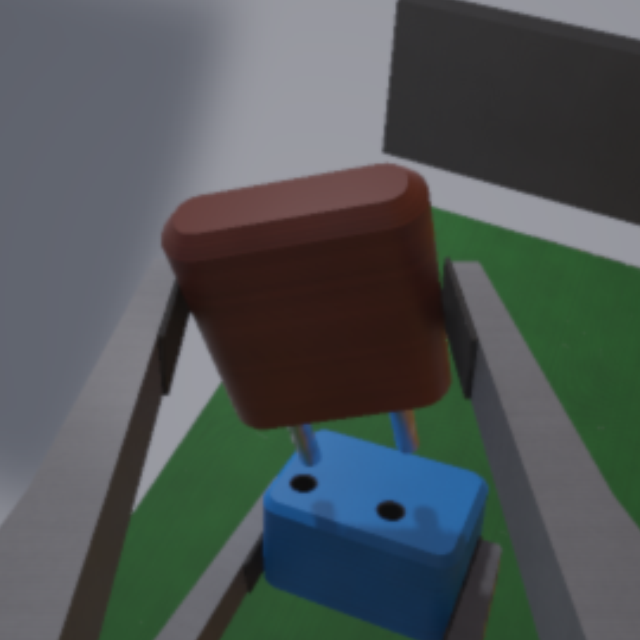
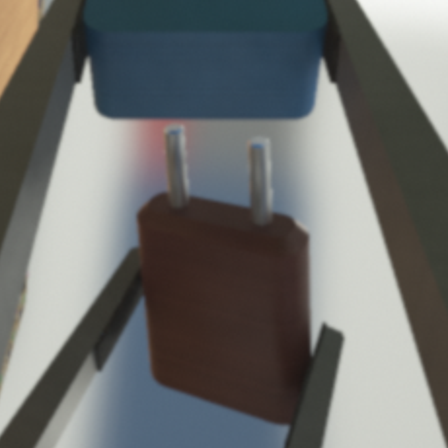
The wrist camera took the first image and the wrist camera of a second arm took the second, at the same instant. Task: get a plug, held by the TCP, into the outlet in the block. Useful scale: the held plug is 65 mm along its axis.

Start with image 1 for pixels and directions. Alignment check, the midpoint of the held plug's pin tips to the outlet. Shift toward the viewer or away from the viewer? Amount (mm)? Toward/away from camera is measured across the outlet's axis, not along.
1 mm away
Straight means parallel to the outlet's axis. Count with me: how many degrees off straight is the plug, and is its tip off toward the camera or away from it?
19 degrees, away from the camera.
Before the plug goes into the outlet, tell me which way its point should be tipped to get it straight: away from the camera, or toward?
Toward
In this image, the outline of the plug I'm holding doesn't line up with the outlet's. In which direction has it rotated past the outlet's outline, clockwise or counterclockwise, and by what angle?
Counterclockwise, 25°.
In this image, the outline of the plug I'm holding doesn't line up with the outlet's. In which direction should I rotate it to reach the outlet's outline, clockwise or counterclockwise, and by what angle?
Clockwise, 25°.
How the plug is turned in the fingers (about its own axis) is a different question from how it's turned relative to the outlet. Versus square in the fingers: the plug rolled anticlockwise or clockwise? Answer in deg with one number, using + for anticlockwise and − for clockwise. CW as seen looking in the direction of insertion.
2
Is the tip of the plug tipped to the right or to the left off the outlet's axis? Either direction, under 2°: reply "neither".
right
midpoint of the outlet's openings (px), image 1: (346, 496)
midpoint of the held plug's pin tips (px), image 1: (359, 452)
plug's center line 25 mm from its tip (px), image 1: (337, 373)
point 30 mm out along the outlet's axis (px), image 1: (351, 371)
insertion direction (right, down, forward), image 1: [-0.01, 0.88, 0.48]
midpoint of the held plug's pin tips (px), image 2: (214, 133)
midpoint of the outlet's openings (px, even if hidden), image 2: (227, 91)
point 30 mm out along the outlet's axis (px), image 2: (223, 190)
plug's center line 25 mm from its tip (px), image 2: (220, 240)
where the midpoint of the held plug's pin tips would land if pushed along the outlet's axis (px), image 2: (215, 91)
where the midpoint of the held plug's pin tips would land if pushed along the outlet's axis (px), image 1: (356, 499)
